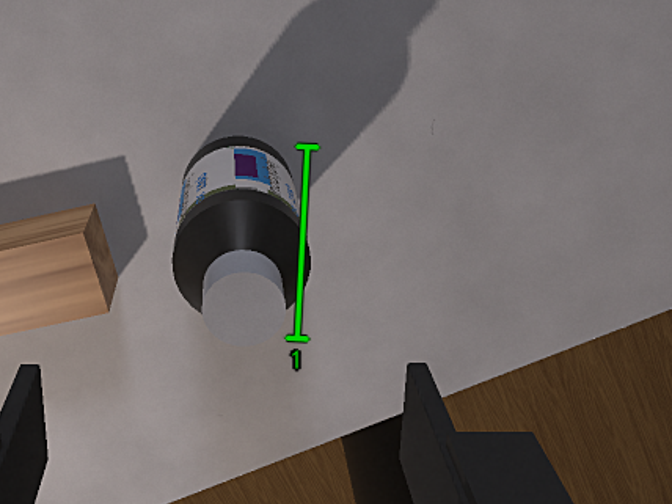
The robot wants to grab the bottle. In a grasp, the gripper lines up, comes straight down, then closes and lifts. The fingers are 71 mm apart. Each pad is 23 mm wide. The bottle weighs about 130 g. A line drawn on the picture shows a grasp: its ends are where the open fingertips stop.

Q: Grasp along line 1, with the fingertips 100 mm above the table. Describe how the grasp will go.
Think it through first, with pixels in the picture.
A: Open fingertips: [297, 338] and [307, 146]
Way in: clear.
The fingers overlap it by 9 mm from their tips.
They only catch its edge, so the first finger pushes it aside.
Answer: A finger catches its edge, and pushes it aside.
